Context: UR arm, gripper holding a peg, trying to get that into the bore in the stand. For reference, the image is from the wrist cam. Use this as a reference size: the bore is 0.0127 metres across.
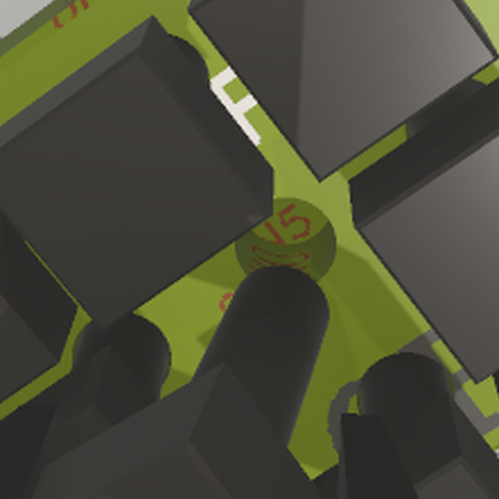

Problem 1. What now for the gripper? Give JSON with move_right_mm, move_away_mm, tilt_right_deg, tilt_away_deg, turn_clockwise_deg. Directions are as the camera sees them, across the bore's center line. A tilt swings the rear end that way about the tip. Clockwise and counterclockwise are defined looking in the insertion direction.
{"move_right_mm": 0.4, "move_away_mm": -2.9, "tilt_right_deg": 10, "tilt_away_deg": 0, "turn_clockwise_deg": 0}
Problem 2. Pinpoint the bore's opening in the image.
[285, 245]
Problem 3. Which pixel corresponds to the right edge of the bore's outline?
[336, 245]
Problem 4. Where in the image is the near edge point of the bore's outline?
[286, 197]
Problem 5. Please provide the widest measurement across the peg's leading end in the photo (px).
88 px
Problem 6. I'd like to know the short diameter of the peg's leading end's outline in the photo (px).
79 px
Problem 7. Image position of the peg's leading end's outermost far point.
[281, 349]
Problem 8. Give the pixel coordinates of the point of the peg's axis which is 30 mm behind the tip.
[226, 442]
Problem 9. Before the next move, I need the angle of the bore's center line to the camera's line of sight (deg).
22°
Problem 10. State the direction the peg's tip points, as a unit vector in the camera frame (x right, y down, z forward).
[0.18, -0.26, 0.95]
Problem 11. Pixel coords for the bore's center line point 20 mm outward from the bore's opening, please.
[285, 314]
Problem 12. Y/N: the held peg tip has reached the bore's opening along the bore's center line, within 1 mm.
no
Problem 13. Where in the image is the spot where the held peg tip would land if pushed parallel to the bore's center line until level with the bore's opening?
[282, 267]
